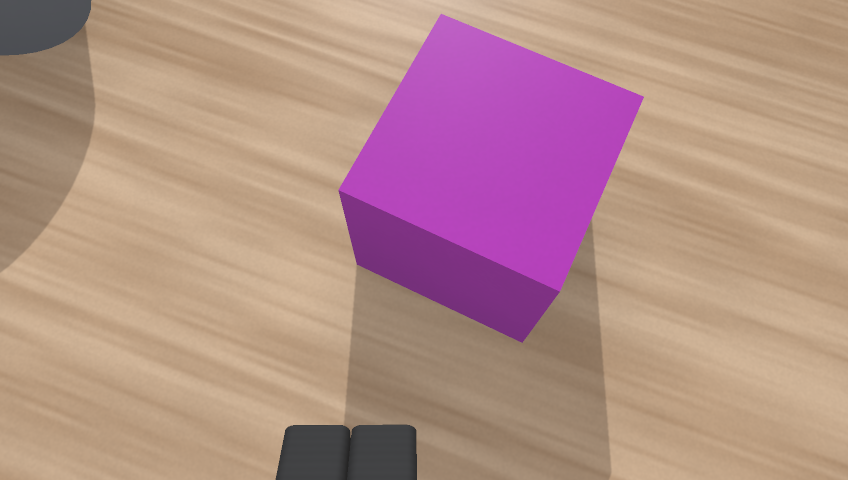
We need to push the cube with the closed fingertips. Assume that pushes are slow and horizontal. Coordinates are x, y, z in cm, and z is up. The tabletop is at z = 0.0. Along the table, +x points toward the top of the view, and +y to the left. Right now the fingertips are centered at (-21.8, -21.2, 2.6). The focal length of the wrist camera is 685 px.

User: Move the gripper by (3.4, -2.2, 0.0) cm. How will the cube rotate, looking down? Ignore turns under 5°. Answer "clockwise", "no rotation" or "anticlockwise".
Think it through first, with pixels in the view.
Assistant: The push goes from (352, 446) to (480, 252).
In the view, it goes mostly up.
The center of mass is at (484, 189). Projected to the push's height, it's at (487, 176).
The push's line passes right of the center of mass.
Pushing up, right of the center of mass, turns it counterclockwise.
Answer: anticlockwise
